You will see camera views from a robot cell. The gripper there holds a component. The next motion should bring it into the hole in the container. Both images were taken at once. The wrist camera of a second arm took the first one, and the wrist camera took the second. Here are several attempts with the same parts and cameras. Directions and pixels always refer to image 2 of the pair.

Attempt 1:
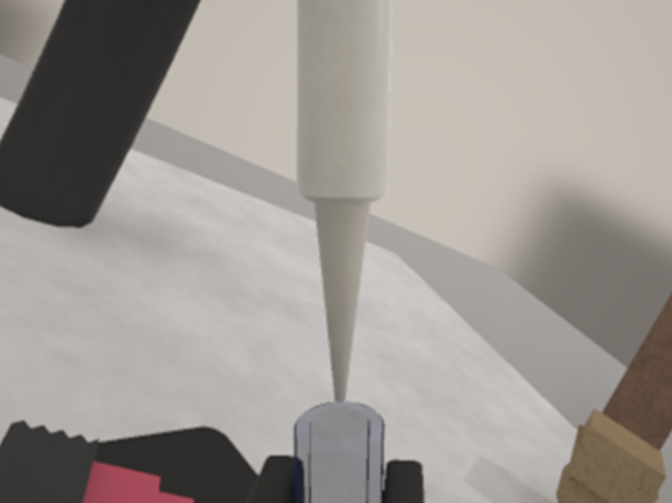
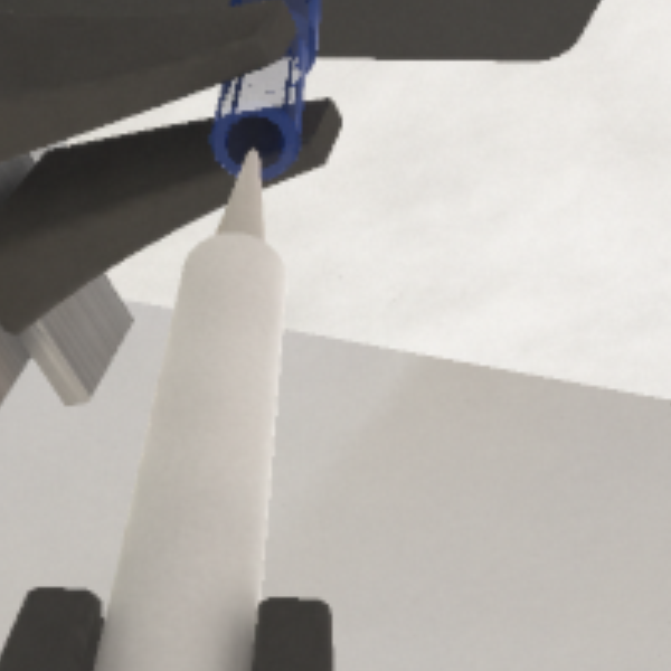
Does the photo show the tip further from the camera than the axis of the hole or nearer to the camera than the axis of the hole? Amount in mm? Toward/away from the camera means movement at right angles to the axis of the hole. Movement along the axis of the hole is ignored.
0 mm

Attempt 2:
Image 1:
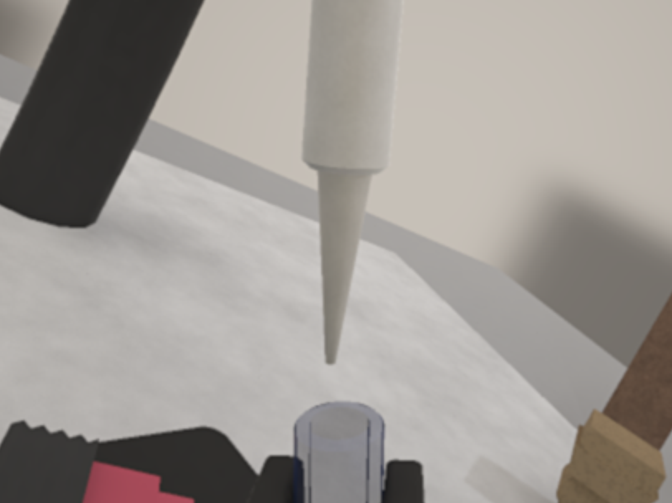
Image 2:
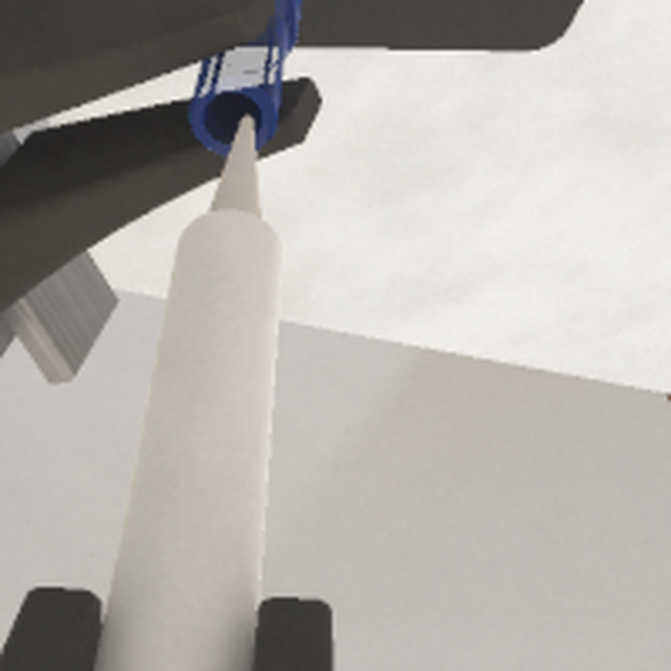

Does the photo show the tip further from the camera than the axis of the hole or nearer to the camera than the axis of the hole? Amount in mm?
Nearer, 4 mm

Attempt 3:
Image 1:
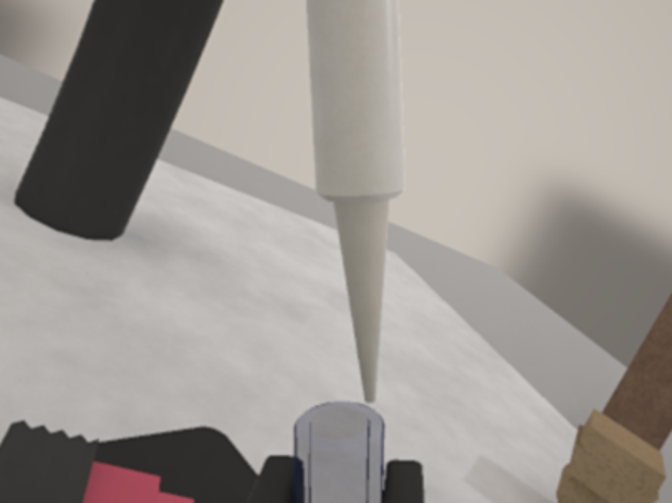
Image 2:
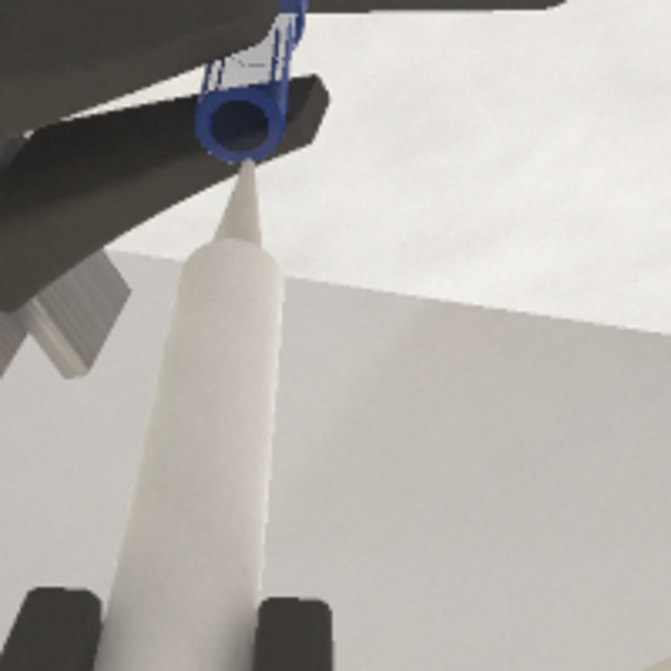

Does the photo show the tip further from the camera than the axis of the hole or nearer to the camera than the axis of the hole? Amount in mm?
Further, 4 mm

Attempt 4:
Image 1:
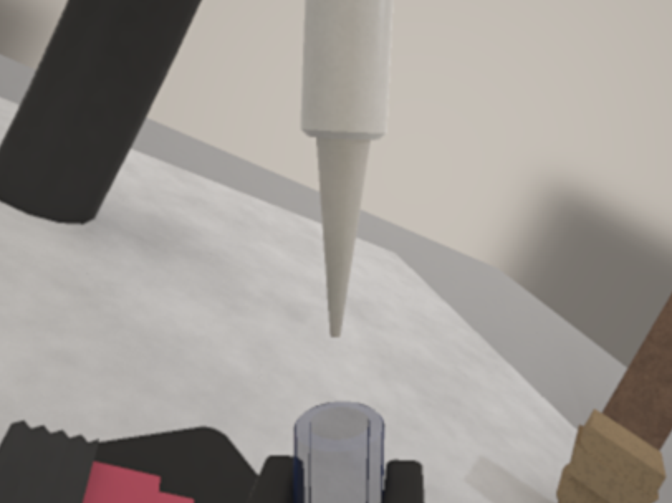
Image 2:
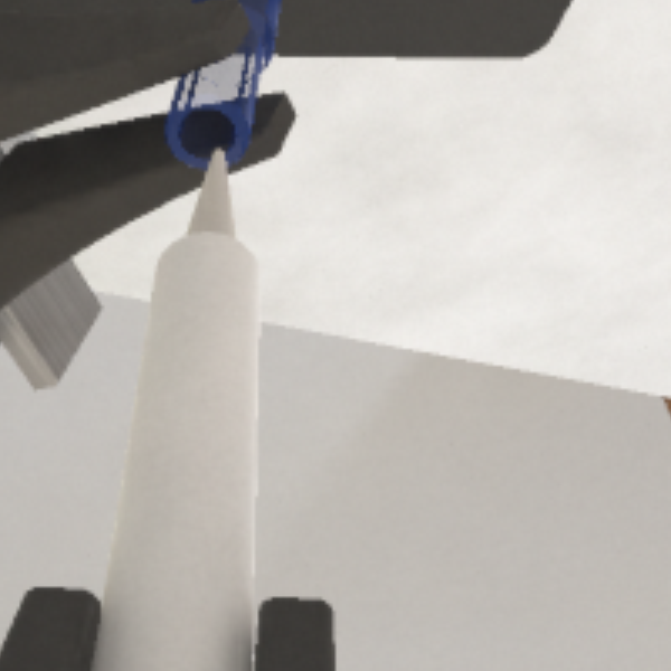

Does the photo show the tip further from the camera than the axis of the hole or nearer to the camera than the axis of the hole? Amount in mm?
Nearer, 3 mm
